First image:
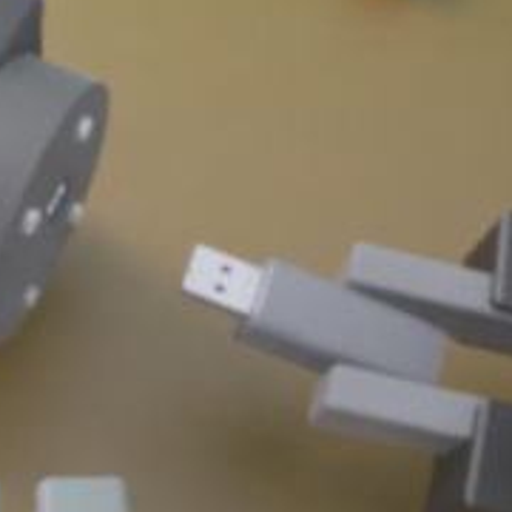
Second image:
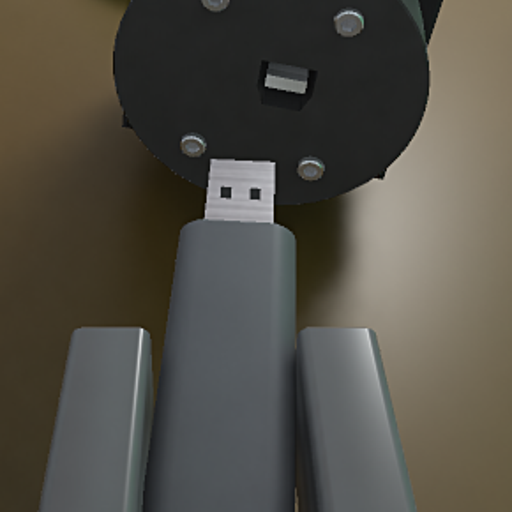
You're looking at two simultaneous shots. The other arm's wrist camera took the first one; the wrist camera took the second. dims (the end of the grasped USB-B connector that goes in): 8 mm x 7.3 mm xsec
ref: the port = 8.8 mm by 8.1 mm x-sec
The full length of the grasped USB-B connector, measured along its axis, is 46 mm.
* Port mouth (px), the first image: x=59, y=201
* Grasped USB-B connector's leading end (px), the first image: x=186, y=272
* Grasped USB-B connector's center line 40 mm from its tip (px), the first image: x=395, y=356
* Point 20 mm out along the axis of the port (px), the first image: x=164, y=246
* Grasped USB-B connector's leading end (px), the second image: x=242, y=179
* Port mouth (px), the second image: x=285, y=87
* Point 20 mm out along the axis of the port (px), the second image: x=273, y=167
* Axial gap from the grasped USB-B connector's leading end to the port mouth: 25.3 mm
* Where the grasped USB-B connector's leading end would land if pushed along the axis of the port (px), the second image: x=262, y=75
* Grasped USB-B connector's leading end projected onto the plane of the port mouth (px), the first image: x=50, y=214

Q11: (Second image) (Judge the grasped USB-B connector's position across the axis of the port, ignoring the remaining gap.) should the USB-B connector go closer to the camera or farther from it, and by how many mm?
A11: farther from the camera, 1.5 mm

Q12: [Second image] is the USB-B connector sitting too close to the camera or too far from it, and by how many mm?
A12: too close to the camera, 1.5 mm

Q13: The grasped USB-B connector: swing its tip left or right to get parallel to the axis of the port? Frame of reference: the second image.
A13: Right

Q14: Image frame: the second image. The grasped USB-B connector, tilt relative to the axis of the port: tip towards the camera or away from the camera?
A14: Towards

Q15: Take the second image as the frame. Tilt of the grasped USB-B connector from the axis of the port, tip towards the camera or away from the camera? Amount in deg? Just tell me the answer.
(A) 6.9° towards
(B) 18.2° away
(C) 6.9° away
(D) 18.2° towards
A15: A

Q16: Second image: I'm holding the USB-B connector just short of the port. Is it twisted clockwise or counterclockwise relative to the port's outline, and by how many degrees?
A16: Counterclockwise, 7.5 degrees.
